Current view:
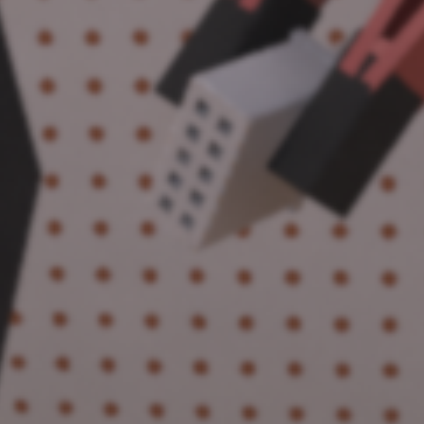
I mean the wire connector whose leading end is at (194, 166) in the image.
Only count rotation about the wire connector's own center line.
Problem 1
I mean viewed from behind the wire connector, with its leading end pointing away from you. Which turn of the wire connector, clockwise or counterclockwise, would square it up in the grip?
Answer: Clockwise
